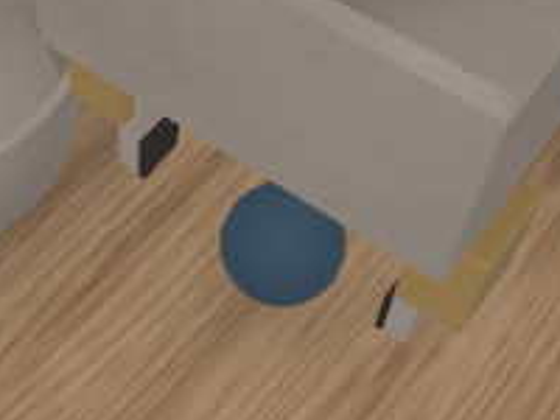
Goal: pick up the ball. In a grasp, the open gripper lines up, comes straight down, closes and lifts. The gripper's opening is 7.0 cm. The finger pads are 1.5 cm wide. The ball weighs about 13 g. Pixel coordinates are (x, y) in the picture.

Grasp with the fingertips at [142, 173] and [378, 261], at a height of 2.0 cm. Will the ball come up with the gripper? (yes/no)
yes
